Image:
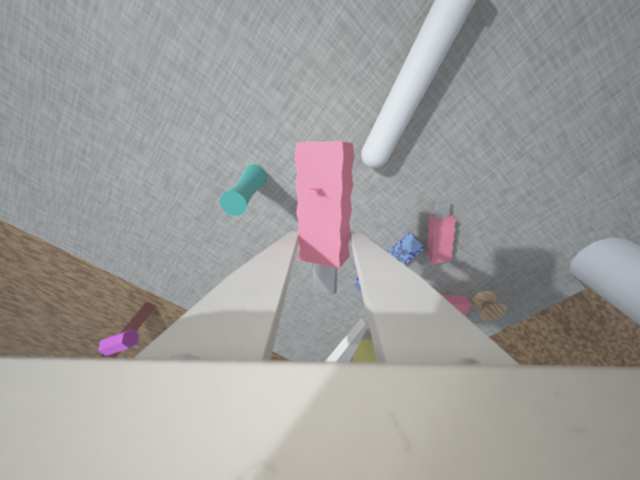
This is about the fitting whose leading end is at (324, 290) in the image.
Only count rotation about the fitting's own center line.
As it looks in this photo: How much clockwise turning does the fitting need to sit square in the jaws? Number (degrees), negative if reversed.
-23
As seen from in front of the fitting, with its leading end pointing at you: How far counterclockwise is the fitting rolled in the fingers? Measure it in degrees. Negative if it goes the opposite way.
23
